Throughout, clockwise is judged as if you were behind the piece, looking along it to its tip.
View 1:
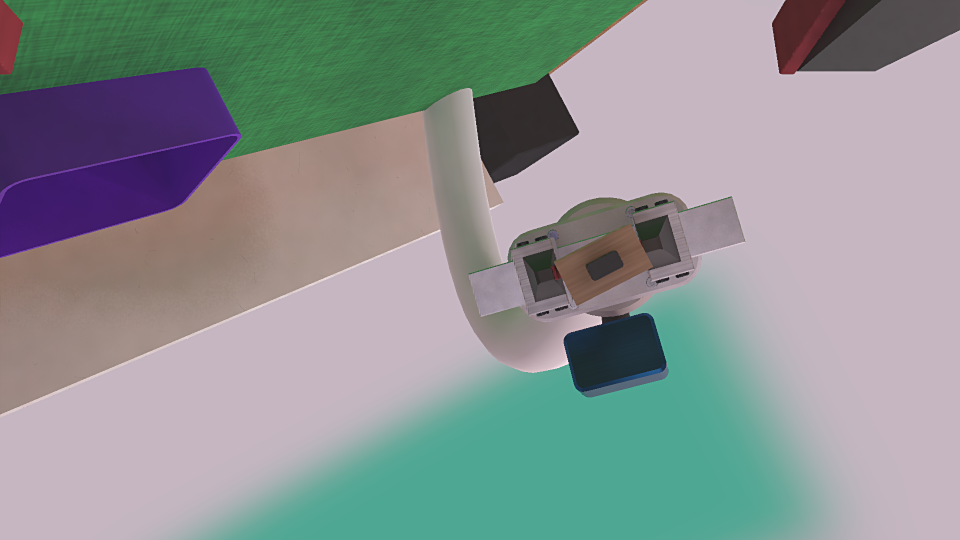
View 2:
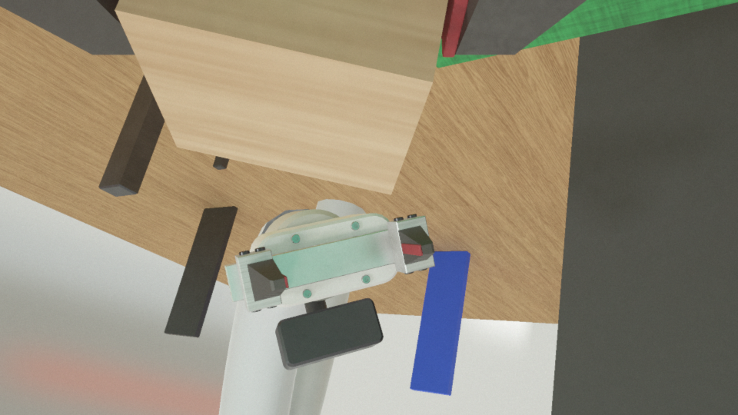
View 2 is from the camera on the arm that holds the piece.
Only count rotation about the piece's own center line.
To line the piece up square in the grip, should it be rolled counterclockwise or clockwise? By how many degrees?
11° counterclockwise
